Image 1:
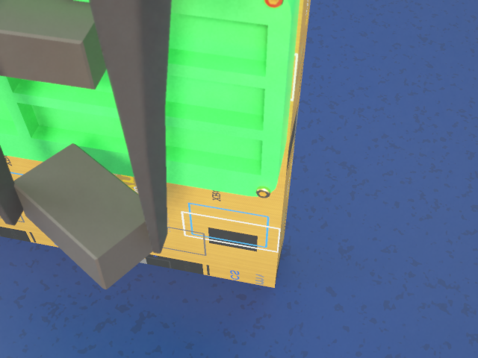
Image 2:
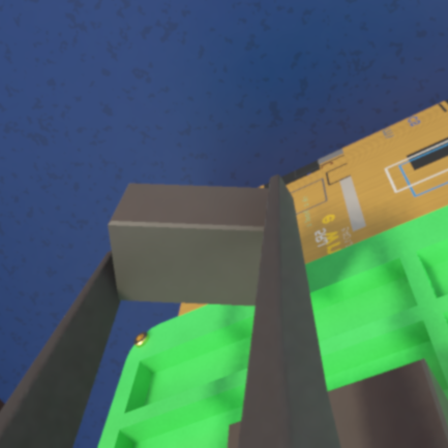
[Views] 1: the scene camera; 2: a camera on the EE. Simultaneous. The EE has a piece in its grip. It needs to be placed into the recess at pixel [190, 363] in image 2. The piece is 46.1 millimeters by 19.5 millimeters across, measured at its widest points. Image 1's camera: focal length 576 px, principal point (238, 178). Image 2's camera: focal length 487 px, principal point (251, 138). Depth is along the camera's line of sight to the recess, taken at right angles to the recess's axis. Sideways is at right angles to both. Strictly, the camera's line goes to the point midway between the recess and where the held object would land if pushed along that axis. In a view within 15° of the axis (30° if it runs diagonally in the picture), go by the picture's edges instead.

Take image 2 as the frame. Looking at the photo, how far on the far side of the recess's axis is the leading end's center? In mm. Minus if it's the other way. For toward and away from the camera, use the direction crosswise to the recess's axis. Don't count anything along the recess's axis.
-15.7

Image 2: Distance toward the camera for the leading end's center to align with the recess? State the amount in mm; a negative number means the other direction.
-15.7

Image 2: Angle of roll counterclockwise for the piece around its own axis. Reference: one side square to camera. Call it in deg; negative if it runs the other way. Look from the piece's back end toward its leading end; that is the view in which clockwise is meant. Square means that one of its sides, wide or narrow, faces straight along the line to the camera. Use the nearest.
-9

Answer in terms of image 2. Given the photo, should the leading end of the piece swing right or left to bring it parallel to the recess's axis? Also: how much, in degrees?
23° right

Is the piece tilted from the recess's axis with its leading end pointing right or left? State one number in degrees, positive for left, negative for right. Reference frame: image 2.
23

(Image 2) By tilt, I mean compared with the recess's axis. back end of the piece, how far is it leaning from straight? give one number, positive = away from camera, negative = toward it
-19°

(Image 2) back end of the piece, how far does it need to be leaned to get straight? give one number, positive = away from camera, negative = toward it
+19°

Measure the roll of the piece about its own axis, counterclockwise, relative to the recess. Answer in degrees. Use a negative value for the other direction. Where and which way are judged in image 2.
-1
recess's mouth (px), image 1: (203, 149)
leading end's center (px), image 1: (118, 191)
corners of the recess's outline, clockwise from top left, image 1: (142, 122), (262, 140), (260, 175), (149, 157)
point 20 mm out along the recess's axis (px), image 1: (189, 188)
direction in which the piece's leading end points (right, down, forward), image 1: [0.67, -0.55, 0.50]
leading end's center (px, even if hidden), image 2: (206, 280)
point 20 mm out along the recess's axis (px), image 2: (156, 323)
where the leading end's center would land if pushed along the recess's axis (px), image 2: (254, 345)
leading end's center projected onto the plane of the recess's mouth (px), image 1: (143, 135)
